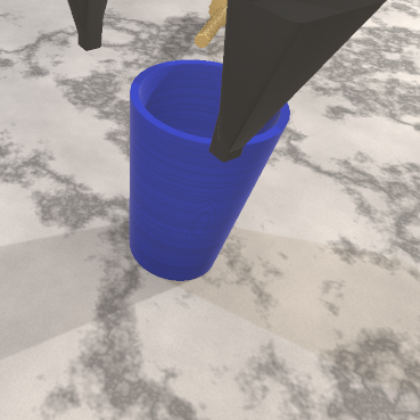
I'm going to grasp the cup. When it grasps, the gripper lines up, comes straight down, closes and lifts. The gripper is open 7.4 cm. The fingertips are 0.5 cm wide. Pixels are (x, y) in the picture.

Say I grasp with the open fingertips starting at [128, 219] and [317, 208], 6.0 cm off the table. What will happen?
It slips out as the fingers close.
